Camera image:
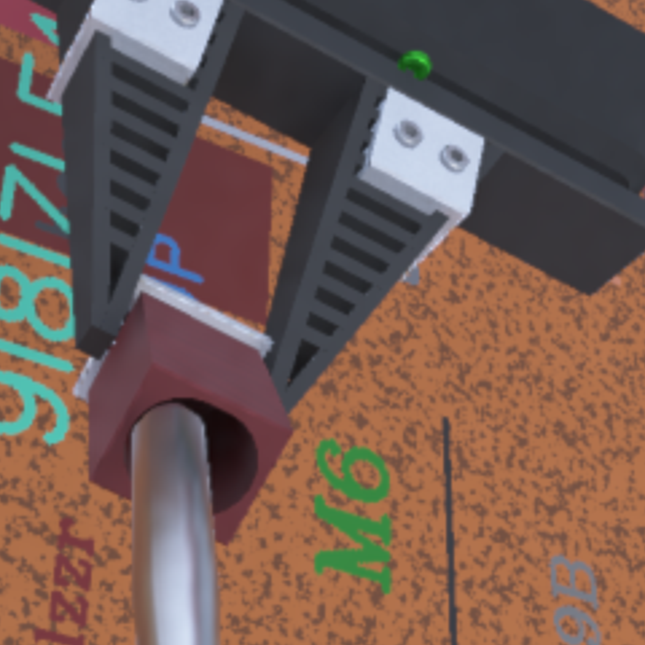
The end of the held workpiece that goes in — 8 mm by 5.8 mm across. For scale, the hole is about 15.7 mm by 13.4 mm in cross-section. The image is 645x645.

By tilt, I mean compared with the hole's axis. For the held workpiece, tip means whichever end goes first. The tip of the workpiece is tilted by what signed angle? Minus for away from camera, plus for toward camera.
+9°
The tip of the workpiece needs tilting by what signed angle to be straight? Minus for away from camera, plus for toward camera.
-9°
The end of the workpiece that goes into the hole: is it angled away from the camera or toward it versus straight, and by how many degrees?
Toward the camera, 9°
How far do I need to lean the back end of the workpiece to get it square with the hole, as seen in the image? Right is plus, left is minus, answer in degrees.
3°
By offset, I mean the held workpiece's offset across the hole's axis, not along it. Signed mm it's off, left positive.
1.8 mm
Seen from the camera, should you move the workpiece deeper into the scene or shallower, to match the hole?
Deeper
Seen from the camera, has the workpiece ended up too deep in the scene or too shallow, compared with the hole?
Too shallow
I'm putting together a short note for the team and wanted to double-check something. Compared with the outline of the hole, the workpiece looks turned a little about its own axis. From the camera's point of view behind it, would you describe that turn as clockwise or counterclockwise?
Counterclockwise
